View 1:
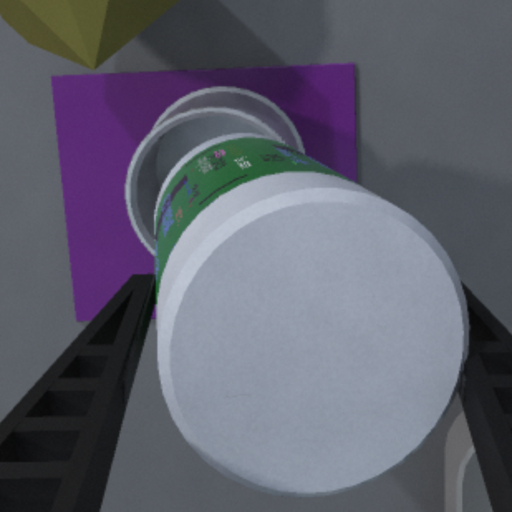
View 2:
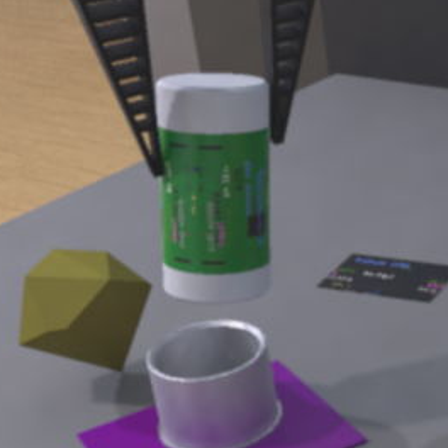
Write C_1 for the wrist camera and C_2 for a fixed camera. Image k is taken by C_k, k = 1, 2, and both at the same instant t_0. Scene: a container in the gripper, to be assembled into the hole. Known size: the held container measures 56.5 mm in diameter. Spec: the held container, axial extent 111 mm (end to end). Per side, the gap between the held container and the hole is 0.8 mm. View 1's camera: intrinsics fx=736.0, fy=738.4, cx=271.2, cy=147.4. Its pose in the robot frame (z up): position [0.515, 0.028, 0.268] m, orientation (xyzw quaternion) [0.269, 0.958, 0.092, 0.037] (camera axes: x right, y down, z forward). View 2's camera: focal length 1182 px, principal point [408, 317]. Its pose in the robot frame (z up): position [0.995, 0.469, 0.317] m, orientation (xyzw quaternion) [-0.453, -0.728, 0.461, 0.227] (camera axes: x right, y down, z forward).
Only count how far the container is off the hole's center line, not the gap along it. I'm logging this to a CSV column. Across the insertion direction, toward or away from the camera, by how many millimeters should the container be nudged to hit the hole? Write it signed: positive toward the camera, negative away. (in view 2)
4.1
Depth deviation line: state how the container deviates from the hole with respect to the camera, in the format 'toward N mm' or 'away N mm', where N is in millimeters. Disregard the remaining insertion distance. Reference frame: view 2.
away 4.1 mm
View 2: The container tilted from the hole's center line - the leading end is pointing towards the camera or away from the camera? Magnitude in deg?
towards, 8°
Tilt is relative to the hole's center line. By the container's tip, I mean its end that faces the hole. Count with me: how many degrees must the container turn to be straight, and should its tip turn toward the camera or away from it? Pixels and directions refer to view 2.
8 degrees, away from the camera.
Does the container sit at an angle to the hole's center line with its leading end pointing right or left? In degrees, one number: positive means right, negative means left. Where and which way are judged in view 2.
-9
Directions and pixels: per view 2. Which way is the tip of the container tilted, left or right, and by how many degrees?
Left, 9 degrees
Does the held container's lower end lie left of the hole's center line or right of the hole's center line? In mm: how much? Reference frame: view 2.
right, 11.7 mm
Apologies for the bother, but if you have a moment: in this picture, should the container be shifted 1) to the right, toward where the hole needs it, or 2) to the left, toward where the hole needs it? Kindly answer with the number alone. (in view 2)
2
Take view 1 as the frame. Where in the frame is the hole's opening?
[214, 195]
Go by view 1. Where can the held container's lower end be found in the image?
[242, 219]
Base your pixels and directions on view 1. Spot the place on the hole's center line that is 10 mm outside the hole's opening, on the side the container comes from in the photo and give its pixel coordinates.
[211, 203]
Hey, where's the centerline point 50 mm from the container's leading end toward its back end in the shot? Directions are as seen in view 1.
[266, 259]
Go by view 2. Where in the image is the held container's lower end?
[217, 289]
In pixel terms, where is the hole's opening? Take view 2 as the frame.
[206, 348]
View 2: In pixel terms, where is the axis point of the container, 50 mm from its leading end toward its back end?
[215, 198]
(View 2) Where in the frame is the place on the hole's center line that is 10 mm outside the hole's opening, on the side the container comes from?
[203, 332]
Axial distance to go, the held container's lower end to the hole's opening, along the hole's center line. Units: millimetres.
32.2 mm
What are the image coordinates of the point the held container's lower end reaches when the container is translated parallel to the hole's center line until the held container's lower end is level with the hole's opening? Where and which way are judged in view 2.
[227, 341]
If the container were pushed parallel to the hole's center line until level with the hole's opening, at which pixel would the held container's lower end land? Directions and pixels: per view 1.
[247, 194]
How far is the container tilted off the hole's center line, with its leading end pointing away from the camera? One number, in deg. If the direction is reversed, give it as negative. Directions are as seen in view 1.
+8
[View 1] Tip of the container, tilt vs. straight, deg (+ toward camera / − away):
-8°
